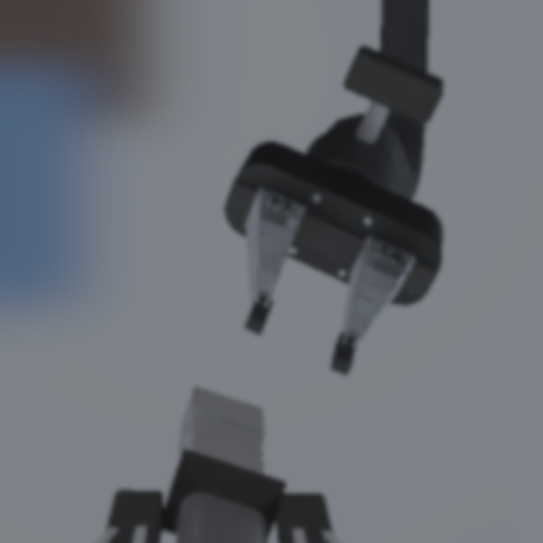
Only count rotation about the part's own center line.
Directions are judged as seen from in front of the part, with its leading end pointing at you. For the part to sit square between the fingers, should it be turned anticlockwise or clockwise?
Clockwise
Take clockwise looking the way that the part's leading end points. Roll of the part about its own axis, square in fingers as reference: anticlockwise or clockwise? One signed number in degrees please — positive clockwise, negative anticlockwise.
17
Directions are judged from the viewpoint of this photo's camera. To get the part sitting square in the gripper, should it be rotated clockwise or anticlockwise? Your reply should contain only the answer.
Anticlockwise
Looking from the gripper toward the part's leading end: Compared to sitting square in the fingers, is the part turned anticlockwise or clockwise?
Clockwise
